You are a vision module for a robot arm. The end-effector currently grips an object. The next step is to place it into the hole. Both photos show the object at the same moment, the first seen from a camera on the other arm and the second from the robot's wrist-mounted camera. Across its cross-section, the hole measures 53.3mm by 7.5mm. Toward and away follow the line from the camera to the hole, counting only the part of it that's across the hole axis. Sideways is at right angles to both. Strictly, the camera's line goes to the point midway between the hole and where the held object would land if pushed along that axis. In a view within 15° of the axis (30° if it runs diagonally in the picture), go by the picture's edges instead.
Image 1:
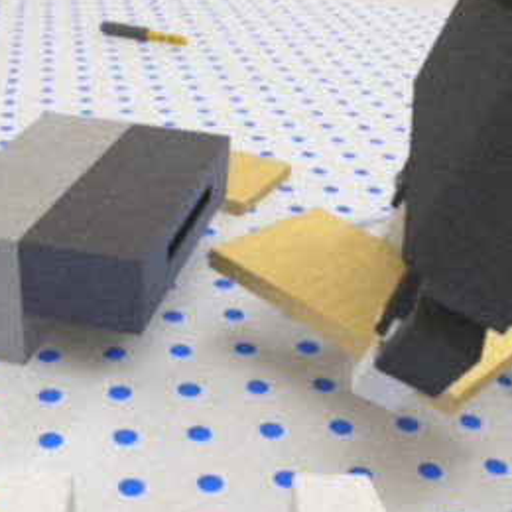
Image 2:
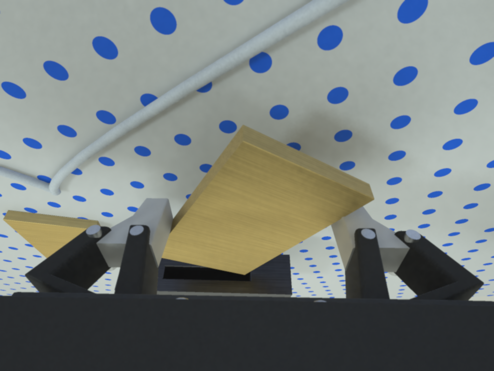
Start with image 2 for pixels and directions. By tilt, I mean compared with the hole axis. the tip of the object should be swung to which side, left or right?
right
